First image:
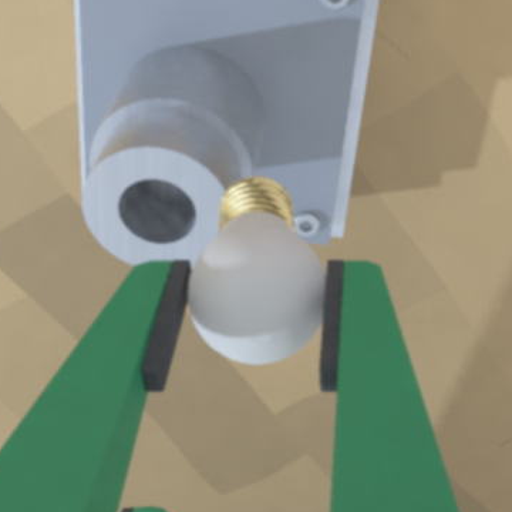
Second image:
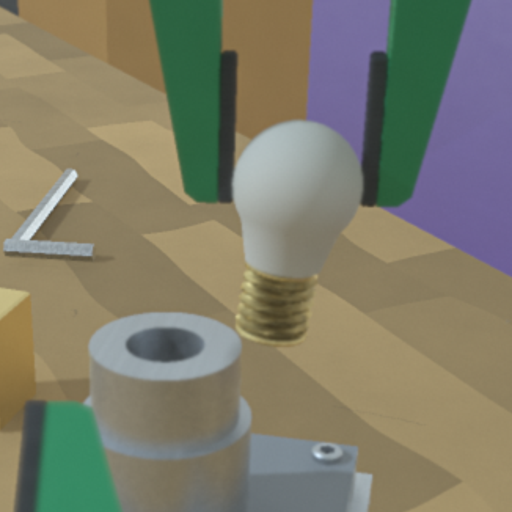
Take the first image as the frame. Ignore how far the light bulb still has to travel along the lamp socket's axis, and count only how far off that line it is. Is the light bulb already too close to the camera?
Yes

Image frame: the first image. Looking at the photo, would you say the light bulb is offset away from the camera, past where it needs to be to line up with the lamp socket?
No

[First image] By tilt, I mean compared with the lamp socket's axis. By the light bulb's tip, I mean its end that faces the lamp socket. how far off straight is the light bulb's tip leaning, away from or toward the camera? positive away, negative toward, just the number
+5°

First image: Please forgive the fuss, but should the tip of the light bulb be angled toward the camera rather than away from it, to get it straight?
Yes

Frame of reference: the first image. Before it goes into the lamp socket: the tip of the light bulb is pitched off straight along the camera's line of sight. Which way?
Away from the lens

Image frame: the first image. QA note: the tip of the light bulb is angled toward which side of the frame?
Left

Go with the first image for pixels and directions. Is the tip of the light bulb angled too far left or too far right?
Too far left

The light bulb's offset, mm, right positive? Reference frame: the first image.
15 mm

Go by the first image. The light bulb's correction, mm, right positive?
-15 mm
